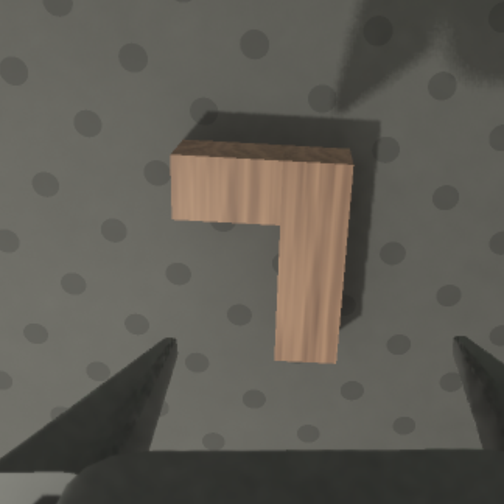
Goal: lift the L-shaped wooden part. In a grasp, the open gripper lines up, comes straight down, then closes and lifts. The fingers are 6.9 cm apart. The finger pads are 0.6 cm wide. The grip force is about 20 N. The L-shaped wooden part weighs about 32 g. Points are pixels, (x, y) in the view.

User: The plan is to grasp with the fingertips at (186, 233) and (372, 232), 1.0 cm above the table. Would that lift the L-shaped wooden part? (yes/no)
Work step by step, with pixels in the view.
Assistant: Way in: clear.
The fingers overlap it by 0.9 cm from their tips.
Width at the pads: 2.3 cm
Once gripped, the pads press on it head-on.
Weight: about 32 g
Center of mass: (286, 233), 1.0 cm horizontally from the middle of where it's gripped
The pads can hold that.
Answer: yes
